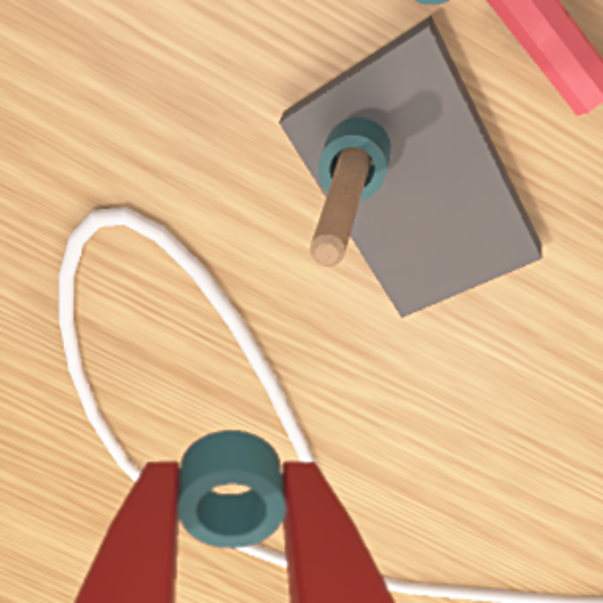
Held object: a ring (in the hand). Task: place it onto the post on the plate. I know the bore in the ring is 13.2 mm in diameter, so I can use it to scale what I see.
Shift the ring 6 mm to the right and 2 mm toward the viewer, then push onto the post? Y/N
No. Swing the ring's rear end 13 degrees to the left and 9 degrees away from the viewer, pivoting on its leading end. Then make that move, and push it straight on.
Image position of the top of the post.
[326, 253]
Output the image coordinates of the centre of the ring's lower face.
[230, 469]
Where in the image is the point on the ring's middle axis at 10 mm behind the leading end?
[231, 503]
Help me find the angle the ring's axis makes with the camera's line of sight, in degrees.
40
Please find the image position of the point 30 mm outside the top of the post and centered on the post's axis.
[305, 323]
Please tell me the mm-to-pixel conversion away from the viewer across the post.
3.5
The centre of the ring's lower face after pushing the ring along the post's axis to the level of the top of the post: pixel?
[302, 255]
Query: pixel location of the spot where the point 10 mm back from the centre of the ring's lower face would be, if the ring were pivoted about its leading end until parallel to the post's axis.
[217, 506]
